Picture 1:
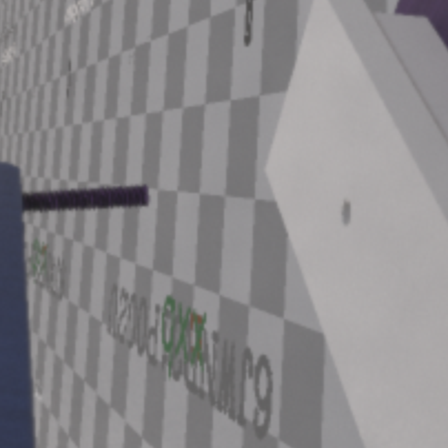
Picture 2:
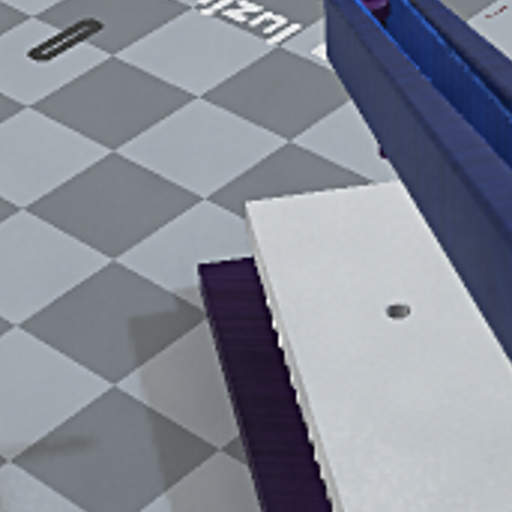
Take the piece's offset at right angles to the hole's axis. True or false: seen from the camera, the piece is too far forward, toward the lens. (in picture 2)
False
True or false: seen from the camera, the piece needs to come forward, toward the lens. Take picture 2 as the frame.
True
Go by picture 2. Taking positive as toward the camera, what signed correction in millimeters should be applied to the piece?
+1.5 mm
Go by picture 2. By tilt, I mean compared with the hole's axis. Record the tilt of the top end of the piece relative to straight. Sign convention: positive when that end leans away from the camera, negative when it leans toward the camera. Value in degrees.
-4°
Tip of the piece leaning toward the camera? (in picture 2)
No
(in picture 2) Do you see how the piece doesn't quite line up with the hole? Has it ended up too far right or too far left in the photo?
It's ended up too far left.
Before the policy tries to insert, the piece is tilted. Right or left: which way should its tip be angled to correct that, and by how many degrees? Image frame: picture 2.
Left, 6 degrees
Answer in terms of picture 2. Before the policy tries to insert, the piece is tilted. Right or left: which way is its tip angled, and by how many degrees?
Right, 6 degrees
